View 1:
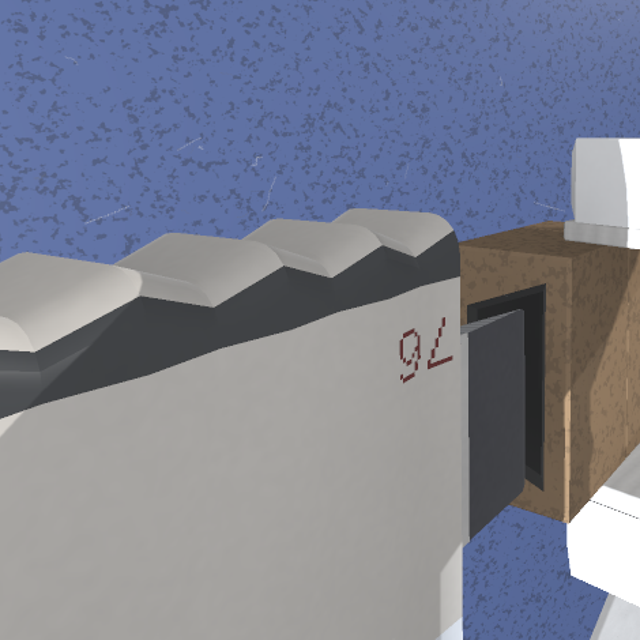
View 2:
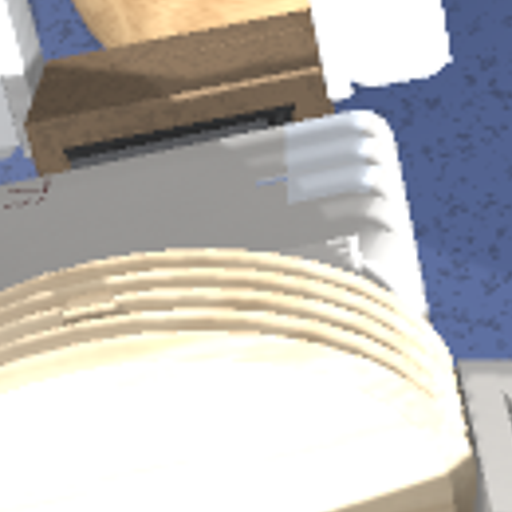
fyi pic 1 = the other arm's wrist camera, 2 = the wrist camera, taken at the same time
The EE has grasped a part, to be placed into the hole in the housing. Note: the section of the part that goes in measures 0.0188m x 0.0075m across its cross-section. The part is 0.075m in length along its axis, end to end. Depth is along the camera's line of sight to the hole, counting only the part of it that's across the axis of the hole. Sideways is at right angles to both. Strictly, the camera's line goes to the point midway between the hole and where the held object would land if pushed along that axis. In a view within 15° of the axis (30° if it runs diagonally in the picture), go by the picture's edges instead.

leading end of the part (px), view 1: (495, 391)
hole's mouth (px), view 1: (504, 379)
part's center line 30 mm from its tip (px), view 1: (220, 562)
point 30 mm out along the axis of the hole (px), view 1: (262, 526)
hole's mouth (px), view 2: (189, 177)
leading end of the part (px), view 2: (179, 175)
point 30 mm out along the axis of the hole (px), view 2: (178, 289)
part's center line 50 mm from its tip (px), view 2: (154, 389)
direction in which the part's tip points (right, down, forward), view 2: [-0.03, -0.43, 0.90]
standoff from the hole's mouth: 4.2 mm
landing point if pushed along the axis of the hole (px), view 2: (180, 161)
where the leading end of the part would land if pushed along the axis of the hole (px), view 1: (517, 377)
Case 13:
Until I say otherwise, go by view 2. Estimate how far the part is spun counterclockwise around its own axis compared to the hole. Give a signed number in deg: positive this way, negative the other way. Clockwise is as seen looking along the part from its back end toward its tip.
1
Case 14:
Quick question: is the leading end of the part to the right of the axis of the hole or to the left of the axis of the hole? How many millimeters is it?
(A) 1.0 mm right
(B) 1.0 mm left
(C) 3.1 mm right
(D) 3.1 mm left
B
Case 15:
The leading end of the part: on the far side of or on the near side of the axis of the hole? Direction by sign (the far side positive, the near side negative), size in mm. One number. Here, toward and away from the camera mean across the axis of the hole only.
-1.5
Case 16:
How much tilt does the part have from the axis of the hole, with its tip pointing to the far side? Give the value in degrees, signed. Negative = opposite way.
0
